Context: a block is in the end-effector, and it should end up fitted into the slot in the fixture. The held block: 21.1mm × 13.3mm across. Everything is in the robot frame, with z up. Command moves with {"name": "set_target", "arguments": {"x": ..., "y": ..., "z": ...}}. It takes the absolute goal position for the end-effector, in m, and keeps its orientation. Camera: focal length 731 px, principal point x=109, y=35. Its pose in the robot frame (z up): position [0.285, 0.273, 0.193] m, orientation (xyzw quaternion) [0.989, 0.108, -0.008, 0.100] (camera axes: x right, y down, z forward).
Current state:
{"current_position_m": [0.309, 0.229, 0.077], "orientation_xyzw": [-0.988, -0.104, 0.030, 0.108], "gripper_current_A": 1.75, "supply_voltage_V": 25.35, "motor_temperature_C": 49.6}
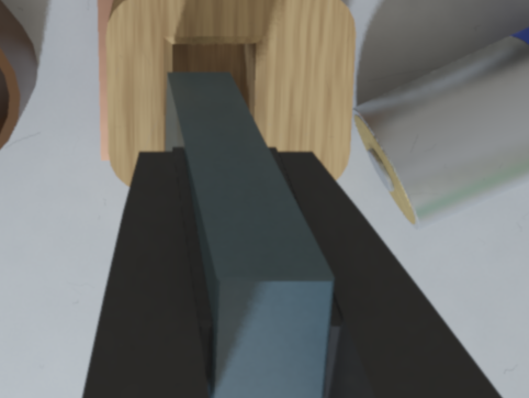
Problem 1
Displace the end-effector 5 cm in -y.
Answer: {"name": "set_target", "arguments": {"x": 0.309, "y": 0.179, "z": 0.077}}
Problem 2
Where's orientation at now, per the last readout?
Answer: [-0.988, -0.104, 0.030, 0.108]
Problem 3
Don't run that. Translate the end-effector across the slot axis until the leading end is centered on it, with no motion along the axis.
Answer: {"name": "set_target", "arguments": {"x": 0.312, "y": 0.232, "z": 0.077}}
